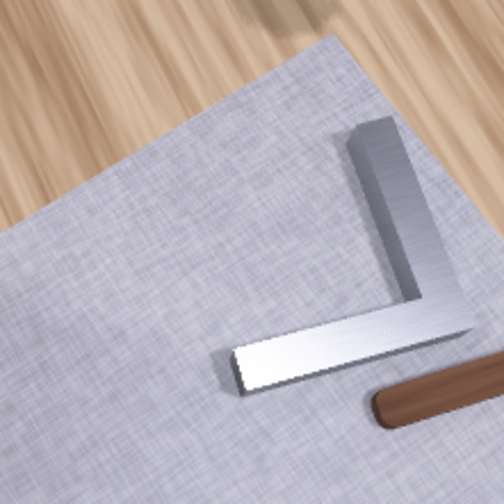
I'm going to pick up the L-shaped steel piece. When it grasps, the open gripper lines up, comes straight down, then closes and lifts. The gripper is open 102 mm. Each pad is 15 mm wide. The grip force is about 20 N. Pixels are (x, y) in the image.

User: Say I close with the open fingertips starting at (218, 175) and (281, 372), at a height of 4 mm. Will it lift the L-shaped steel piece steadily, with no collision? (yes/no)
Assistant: no
